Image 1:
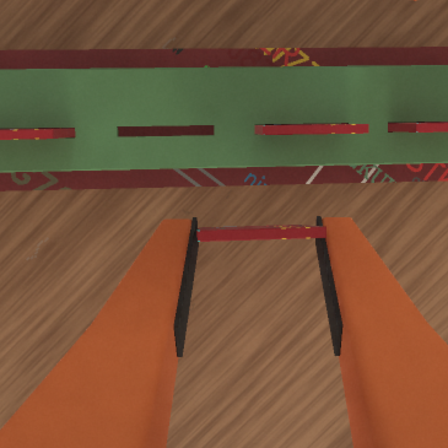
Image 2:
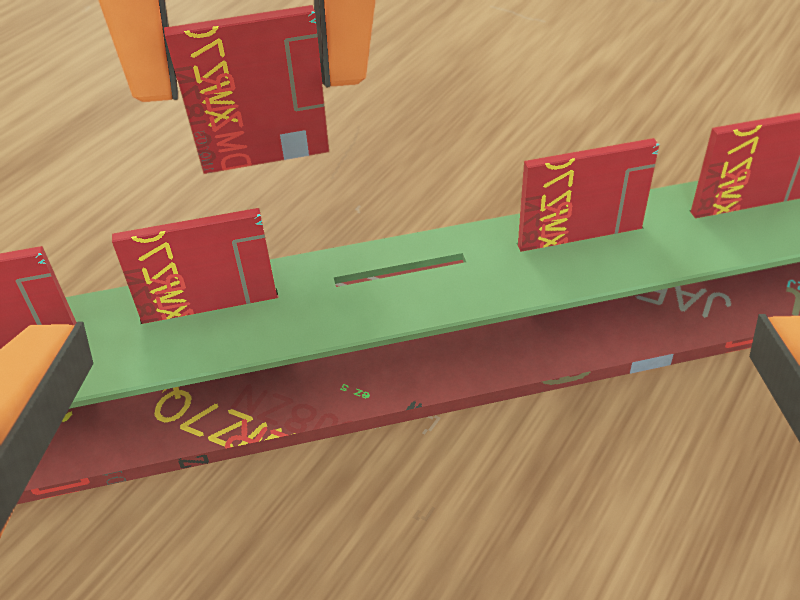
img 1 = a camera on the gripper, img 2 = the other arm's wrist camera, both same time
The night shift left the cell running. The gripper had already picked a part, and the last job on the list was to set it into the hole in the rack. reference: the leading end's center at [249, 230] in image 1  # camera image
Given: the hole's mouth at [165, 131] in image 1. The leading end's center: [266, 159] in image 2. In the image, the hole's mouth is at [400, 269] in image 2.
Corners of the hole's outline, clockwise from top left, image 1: [116, 126], [213, 125], [214, 135], [117, 137]
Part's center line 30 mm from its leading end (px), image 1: [261, 233]
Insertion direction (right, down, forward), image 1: [-0.07, -0.15, 0.99]
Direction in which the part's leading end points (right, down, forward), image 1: [-0.07, 0.02, 1.00]
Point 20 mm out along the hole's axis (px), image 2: [395, 183]
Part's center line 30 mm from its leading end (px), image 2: [241, 29]
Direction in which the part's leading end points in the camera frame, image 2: [0.01, 0.57, 0.82]
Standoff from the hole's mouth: 11.8 mm
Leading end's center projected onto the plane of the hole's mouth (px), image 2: [275, 208]
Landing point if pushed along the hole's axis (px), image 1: [245, 221]
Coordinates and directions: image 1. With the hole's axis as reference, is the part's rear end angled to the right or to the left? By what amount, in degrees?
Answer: 0°
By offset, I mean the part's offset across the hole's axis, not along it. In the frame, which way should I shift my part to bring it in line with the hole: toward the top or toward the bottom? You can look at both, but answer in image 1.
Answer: top
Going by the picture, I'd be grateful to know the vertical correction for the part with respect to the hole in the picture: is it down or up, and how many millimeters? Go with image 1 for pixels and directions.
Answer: Up, 23.7 mm
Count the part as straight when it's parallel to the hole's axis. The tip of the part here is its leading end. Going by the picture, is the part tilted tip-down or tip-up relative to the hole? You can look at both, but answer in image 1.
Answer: tip-down
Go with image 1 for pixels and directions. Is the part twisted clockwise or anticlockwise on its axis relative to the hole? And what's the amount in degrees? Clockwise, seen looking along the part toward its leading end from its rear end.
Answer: 0°
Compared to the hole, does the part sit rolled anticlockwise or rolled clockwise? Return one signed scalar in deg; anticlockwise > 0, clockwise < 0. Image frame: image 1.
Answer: 0
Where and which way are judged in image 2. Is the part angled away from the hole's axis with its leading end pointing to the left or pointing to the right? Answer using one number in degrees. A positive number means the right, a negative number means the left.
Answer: -1
